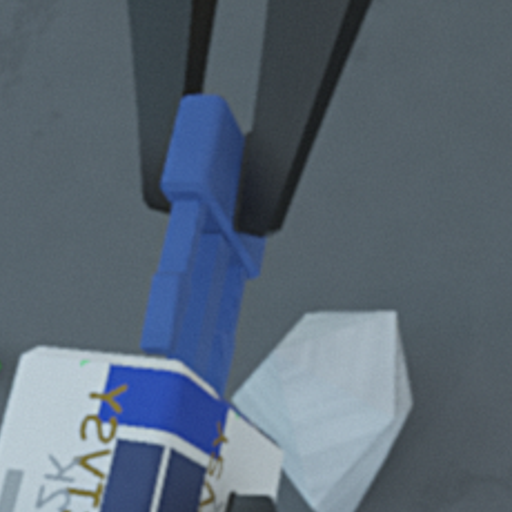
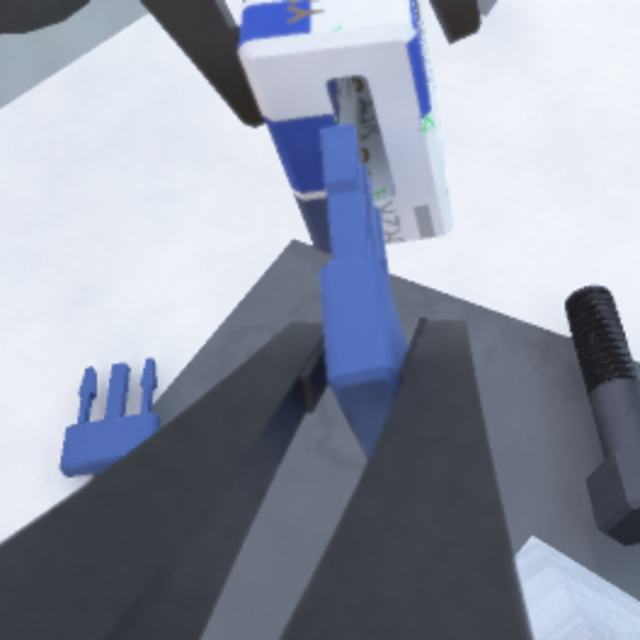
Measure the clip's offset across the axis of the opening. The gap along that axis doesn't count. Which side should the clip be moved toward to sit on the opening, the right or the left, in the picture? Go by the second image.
right

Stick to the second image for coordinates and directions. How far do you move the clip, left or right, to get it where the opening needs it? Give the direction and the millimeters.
1.8 mm right

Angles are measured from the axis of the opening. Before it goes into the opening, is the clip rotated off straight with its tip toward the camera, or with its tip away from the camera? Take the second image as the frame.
It's rotated with its tip toward the camera.

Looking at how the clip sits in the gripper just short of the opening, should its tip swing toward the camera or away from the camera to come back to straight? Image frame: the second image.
Its tip should swing 4° away from the camera.

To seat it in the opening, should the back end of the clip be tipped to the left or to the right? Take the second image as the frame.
left

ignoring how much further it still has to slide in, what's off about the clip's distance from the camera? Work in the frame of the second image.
it's too far
